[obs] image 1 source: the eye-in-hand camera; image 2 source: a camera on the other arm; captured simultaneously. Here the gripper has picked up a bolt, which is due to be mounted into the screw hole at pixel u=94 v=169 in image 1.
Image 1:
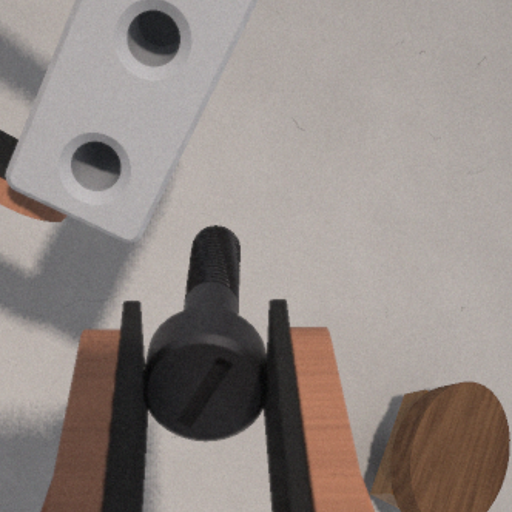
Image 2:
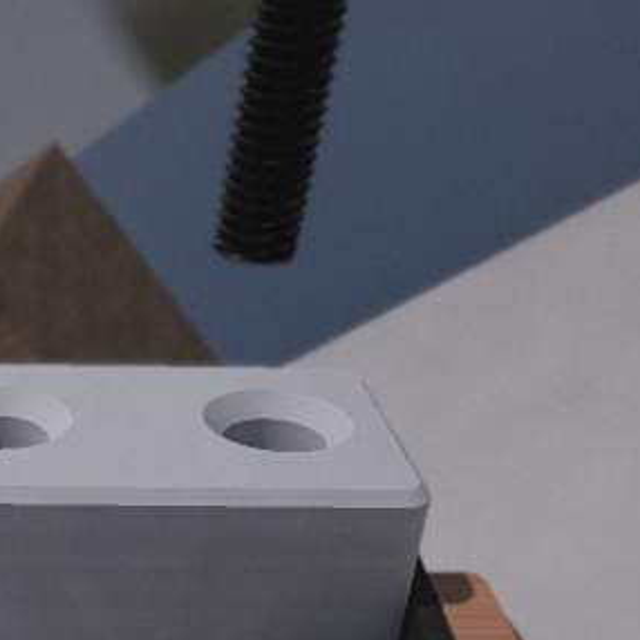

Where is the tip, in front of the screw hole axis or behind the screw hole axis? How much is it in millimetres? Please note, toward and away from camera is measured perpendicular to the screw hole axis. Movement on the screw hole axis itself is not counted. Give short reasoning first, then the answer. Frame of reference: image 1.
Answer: Image 1: tip at [216, 247], screw hole at [94, 169]
Image 2: tip at [252, 253], screw hole at [277, 419]
Let g be the gap along the axis, d the offset away from image 1's camera, and s the offset to the right in image 1
s ≈ 21.7 mm
In image 1 it looks 2.5 mm out along the axis: 0.28 g + 0.93 d - 0.25 s = 2.5
In image 2 it looks 14.5 mm out along the axis: 0.92 g + 0.19 d + 0.35 s = 14.5
Solving: g = 6.1 mm, d = 6.7 mm
Final answer: 6.7 mm behind
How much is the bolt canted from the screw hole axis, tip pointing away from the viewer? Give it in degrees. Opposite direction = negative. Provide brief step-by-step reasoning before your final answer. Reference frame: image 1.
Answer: If it were straight, the bolt would be seen about 19° from end-on
It's seen about 23° from end-on
Its back end leans 23 - 19 = 4° away from the viewer, so its tip points toward the viewer
Final answer: -4
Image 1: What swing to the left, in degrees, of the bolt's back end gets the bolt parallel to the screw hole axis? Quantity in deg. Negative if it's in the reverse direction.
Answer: -1
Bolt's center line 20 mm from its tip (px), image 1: [211, 301]
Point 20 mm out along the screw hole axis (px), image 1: [78, 205]
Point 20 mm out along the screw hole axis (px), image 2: [316, 155]
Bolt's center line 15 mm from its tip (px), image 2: [287, 75]
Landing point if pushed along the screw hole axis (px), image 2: [244, 318]
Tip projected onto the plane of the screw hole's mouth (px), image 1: [216, 235]
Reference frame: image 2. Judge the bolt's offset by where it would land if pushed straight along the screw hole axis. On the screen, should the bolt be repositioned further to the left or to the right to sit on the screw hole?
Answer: It should be repositioned further to the right.
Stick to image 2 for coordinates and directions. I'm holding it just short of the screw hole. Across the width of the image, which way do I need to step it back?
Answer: To the right.
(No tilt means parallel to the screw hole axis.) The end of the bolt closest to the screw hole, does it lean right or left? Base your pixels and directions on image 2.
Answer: It leans left.
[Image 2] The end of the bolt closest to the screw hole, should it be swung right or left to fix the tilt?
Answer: It should be swung right.
